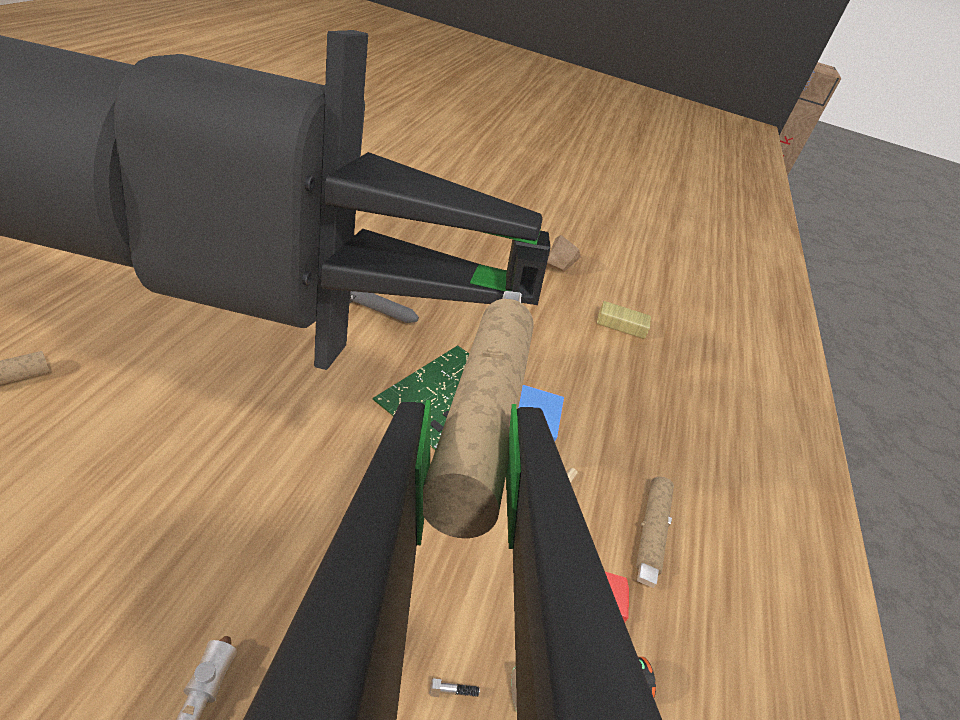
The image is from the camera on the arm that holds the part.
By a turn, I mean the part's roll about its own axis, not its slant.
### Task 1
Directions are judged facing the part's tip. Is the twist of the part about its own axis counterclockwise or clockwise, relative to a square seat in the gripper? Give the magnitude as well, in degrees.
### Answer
0 degrees

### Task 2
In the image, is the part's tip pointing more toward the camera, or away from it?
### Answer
Away

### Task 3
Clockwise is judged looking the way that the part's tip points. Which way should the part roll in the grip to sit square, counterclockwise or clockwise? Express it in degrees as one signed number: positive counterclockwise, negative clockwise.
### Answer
0

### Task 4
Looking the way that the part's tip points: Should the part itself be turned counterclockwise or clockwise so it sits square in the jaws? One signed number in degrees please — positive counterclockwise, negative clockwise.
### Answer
0
